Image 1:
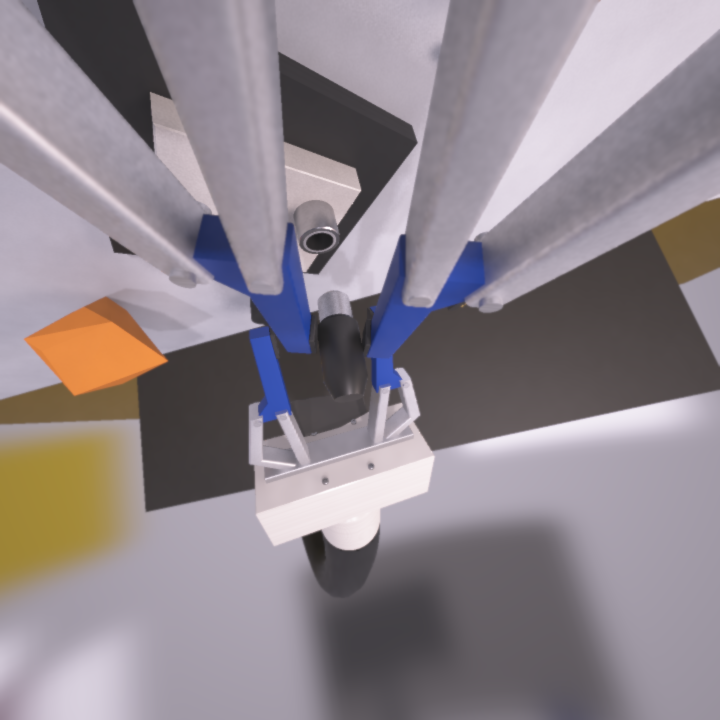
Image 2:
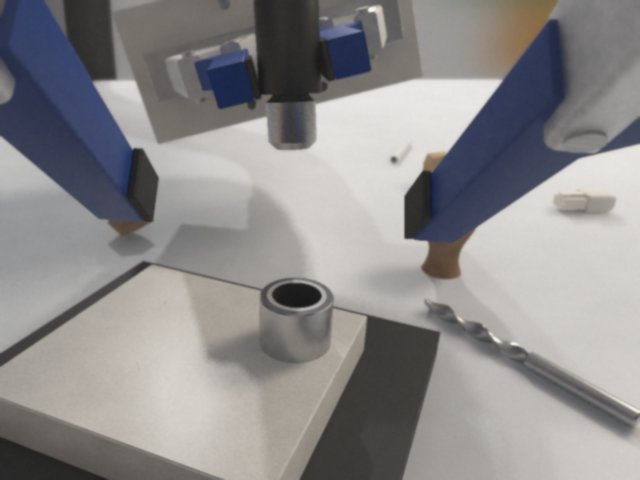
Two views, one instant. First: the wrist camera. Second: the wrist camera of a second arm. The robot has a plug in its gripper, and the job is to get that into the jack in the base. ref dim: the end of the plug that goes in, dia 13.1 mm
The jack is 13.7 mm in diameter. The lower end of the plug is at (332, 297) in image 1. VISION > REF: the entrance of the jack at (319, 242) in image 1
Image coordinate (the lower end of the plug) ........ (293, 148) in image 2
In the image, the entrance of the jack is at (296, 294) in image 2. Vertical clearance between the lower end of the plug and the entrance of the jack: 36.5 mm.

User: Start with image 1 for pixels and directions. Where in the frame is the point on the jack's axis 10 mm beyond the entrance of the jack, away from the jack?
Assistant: (323, 260)
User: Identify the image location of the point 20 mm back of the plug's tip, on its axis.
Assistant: (339, 340)
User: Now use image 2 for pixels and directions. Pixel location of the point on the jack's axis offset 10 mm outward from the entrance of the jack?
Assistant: (298, 262)
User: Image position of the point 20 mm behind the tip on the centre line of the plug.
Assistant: (289, 69)
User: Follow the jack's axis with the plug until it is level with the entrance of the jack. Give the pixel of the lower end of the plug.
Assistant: (289, 269)
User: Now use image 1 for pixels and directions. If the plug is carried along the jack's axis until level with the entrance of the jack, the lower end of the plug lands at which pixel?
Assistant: (315, 220)
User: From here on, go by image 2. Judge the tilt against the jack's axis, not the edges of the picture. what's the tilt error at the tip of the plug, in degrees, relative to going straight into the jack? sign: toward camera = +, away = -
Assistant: +9°
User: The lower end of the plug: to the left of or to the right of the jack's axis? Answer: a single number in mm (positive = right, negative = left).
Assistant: -2.4
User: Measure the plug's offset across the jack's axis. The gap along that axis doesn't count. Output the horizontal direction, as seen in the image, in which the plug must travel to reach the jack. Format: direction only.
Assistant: right
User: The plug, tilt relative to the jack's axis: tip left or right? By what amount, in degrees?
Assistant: 5° right
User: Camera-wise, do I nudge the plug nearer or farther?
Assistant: nearer
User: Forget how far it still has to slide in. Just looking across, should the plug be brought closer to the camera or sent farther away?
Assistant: closer
